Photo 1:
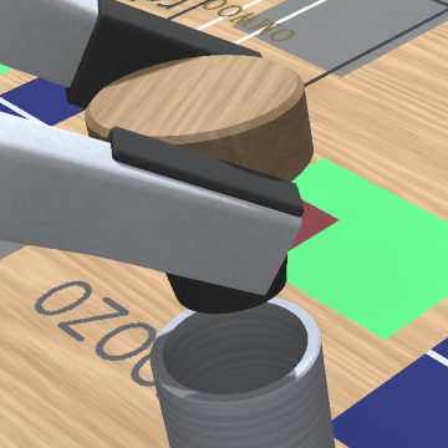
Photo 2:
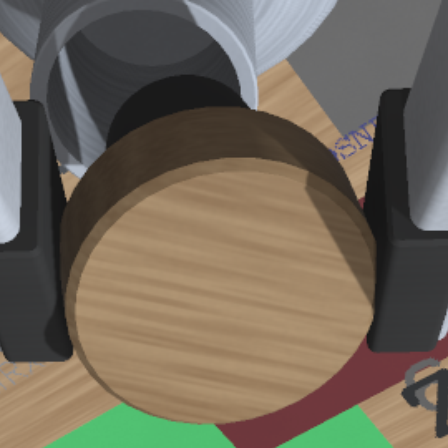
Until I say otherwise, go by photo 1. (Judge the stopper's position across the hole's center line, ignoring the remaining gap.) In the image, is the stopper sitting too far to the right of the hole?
Yes

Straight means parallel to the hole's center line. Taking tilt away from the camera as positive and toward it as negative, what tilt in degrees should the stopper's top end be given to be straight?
-8°

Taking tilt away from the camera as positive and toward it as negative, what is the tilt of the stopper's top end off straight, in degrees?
+8°

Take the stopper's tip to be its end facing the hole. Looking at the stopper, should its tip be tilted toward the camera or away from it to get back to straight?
away

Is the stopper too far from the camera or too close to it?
Too far from the camera, by 5.0 mm.

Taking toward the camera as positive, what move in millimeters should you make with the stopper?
5.0 mm

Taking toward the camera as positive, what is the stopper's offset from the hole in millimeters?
-5.0 mm
